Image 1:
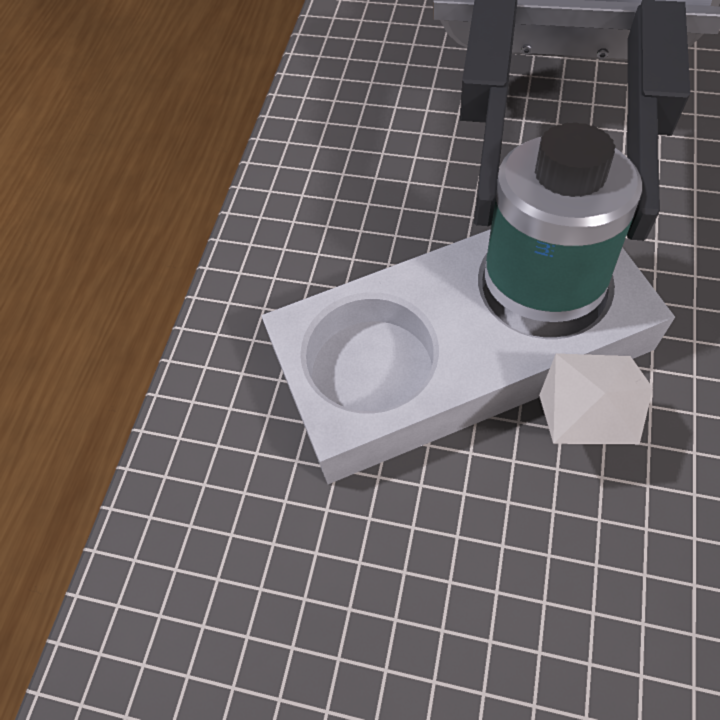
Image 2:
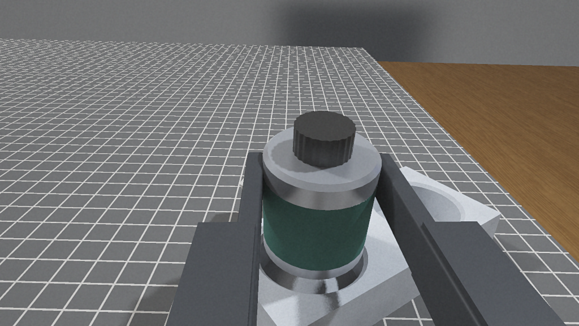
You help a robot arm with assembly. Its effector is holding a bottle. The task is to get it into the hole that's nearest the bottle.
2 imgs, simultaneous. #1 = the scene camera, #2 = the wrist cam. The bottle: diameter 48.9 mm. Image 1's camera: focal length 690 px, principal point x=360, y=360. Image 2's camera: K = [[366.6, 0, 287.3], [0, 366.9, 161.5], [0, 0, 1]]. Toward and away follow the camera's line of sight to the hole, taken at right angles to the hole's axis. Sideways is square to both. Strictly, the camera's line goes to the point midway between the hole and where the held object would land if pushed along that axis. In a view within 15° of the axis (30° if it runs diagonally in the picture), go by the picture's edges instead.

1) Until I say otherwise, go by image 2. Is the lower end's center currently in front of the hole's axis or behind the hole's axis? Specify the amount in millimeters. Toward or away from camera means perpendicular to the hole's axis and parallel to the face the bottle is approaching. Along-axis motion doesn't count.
behind, 2 mm
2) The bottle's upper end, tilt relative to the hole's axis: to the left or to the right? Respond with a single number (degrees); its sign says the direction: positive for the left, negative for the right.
-1
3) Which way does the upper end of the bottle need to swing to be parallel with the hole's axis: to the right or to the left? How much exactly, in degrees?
left, 1°
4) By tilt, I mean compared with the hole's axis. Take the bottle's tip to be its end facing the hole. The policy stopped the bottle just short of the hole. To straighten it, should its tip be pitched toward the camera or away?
Its tip should be pitched toward the camera.
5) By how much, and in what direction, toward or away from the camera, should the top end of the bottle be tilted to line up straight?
8° away from the camera
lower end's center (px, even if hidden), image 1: x=544, y=278
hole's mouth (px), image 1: x=545, y=281
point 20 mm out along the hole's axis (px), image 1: x=554, y=252
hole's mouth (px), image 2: x=311, y=250
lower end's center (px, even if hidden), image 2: x=313, y=241
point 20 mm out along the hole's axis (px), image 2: x=313, y=217
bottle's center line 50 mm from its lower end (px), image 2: x=321, y=157
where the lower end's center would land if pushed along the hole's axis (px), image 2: x=312, y=248
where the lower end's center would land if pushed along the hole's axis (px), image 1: x=542, y=285
